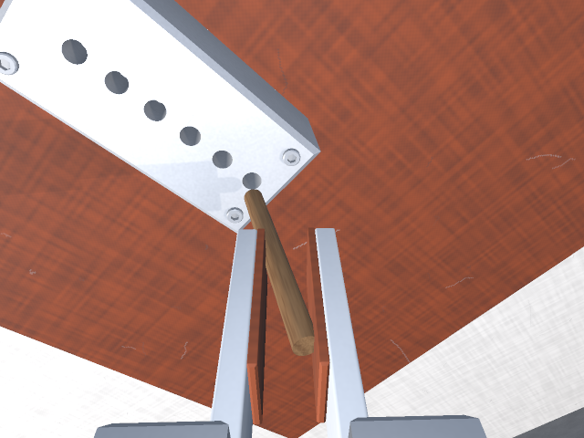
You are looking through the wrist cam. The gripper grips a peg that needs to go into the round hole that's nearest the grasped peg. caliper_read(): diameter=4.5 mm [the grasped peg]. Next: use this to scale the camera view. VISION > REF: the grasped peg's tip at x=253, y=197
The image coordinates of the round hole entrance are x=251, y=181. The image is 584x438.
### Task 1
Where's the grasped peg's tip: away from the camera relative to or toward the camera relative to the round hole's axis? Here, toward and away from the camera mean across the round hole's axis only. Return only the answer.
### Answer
away

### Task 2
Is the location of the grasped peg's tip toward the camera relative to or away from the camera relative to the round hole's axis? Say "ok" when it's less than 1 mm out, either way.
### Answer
ok

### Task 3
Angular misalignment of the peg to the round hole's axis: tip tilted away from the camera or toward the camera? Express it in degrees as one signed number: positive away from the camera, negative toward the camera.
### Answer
0

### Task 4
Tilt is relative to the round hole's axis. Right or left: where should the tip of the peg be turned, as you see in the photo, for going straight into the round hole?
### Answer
right

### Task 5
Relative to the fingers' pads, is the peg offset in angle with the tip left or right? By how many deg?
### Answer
left, 13°
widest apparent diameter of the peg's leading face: 18 px
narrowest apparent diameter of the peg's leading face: 16 px
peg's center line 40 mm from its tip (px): x=295, y=317
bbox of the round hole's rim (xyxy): [242, 172, 261, 189]
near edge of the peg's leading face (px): x=252, y=189
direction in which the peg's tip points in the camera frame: [-0.25, -0.55, 0.80]
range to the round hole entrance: 10.9 cm
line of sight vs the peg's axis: 32°
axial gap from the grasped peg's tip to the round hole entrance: 6.9 mm
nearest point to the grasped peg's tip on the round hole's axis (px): x=252, y=194
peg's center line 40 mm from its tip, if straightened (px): x=261, y=322
